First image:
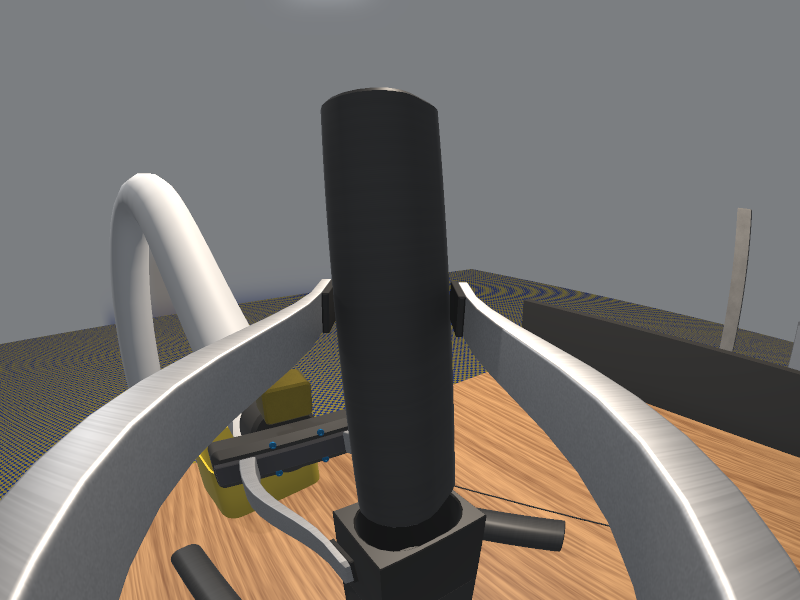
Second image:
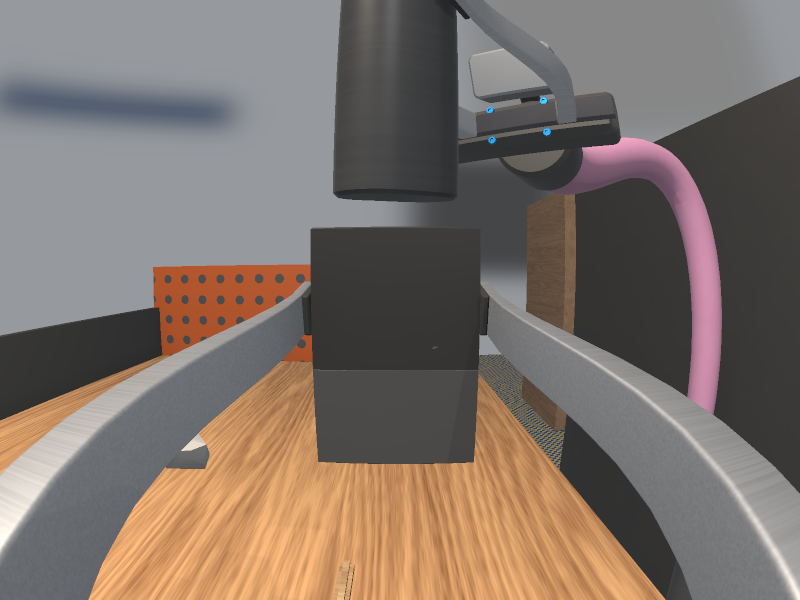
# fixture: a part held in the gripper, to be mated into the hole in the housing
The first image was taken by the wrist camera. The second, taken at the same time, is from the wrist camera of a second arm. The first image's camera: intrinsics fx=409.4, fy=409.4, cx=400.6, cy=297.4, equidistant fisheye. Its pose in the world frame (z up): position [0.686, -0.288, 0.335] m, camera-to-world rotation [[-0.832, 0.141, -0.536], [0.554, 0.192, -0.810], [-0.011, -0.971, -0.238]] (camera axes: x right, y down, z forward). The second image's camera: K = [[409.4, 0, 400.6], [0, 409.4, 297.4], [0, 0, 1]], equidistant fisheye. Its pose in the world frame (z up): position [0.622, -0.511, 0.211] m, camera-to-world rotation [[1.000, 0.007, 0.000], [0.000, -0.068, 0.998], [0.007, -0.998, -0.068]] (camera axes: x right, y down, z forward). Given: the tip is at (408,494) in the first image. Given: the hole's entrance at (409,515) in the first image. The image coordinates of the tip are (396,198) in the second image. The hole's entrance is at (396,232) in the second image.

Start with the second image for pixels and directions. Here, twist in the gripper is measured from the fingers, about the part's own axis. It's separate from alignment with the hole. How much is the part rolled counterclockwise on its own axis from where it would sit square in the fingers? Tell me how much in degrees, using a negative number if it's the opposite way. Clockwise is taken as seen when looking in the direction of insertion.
-30
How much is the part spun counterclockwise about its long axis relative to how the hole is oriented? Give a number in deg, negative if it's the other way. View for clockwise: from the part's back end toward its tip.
+27
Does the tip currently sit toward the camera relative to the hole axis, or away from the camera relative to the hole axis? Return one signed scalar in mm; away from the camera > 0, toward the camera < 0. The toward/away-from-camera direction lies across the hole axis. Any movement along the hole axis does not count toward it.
-0.2
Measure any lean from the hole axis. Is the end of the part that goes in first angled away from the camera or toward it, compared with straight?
away
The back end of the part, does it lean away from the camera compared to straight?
No
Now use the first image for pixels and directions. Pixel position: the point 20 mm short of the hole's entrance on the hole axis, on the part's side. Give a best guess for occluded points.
(409,474)
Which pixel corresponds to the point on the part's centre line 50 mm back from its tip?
(399,365)
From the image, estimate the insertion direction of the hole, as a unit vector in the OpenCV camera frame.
[0.01, 0.97, 0.23]
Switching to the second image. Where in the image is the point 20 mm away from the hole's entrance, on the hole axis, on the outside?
(396,170)
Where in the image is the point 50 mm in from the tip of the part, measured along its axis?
(398,52)
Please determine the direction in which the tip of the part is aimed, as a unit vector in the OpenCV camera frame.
[-0.01, 0.99, 0.16]
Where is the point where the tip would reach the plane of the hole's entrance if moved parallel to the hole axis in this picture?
(396,232)
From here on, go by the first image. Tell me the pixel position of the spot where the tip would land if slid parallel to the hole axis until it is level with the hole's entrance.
(408,515)
